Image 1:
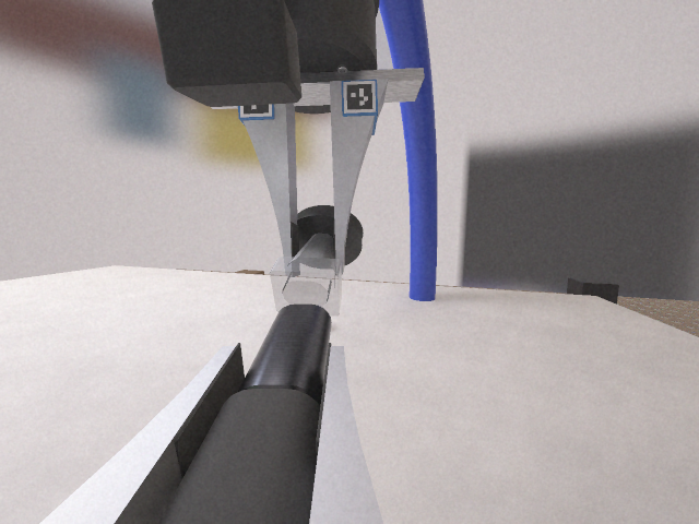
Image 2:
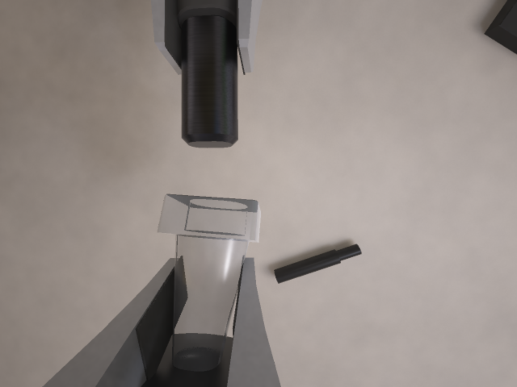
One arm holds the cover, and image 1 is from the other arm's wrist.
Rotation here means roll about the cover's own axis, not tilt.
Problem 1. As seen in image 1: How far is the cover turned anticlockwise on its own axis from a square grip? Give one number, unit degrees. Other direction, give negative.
-2
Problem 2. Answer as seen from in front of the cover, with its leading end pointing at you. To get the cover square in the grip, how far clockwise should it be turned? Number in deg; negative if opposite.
-2
